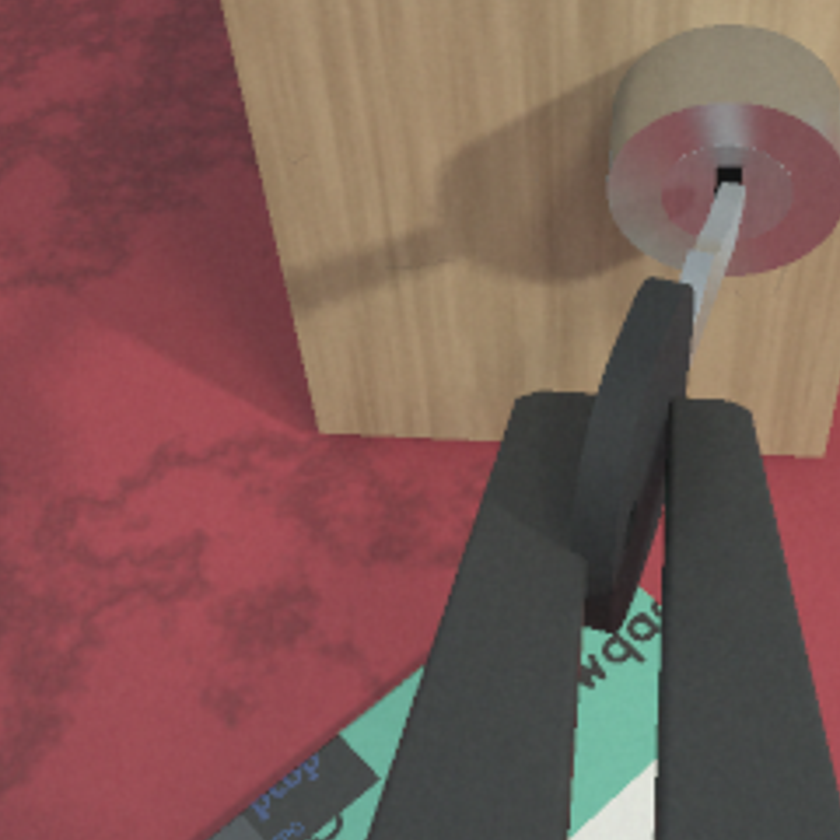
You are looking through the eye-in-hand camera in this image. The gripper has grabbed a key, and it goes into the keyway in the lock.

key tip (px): (733, 194)
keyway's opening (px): (726, 195)
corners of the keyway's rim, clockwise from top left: (716, 165), (743, 166), (736, 223), (711, 222)
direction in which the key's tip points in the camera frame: [0.25, -0.62, 0.74]
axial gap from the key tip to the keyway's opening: 2.7 mm
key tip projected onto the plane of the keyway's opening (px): (733, 175)

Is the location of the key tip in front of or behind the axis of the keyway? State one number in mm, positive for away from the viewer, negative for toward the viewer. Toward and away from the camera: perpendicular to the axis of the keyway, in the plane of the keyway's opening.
-2.8

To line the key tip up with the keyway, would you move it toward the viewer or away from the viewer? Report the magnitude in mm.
away, 2.8 mm

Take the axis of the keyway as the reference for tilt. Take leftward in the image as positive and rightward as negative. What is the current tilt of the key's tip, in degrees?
-11°

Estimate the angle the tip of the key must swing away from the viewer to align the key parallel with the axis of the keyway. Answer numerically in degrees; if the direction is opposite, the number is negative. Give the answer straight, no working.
-13

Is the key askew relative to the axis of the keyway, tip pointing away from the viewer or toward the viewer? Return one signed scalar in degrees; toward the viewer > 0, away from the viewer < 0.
-13
